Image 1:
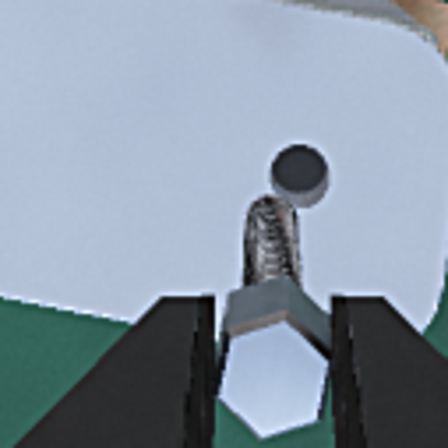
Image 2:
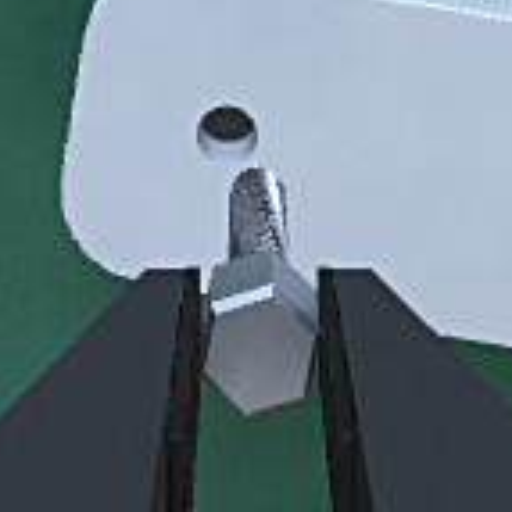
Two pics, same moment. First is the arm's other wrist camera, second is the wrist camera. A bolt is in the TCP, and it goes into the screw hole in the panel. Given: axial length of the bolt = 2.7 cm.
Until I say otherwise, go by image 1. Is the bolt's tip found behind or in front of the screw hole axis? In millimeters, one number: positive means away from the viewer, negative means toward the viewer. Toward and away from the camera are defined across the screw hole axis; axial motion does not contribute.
0
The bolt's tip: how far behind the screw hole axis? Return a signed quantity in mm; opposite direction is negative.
0
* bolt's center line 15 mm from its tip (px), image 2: x=258, y=272
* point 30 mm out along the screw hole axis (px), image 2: x=219, y=310
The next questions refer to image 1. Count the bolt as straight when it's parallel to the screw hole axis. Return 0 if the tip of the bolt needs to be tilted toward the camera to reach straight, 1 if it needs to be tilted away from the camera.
1
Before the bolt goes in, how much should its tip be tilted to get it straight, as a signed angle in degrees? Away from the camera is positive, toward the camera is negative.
+6°
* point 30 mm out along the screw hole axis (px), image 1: x=311, y=287
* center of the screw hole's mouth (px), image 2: x=227, y=135
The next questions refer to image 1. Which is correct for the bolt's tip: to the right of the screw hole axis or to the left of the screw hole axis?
left
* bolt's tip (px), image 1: x=271, y=220
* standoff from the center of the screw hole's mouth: 13 mm
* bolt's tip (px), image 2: x=257, y=193
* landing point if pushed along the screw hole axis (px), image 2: x=256, y=131
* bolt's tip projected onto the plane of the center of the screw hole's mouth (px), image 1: x=270, y=180
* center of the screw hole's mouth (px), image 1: x=299, y=176
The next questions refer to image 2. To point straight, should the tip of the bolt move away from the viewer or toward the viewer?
toward
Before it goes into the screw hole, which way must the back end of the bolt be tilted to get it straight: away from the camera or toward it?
The back end must be tilted 6° away from the camera.
